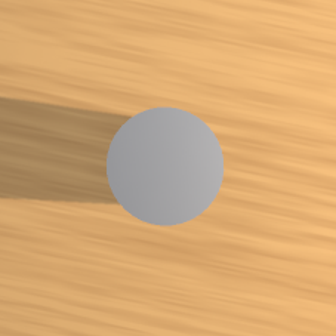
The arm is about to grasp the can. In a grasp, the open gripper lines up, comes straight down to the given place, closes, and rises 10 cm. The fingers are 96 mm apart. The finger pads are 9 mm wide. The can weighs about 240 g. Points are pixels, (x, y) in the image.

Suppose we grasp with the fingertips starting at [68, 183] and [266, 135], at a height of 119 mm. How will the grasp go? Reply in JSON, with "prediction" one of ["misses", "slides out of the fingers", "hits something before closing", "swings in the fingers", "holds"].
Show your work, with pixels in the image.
Way in: clear.
The fingers overlap it by 15 mm from their tips.
Width at the pads: 52 mm
Once gripped, the pads press on it head-on.
Weight: about 240 g
Center of mass: [172, 166], 3 mm horizontally from the middle of where it's gripped
The pads can hold that.
Answer: {"prediction": "holds"}
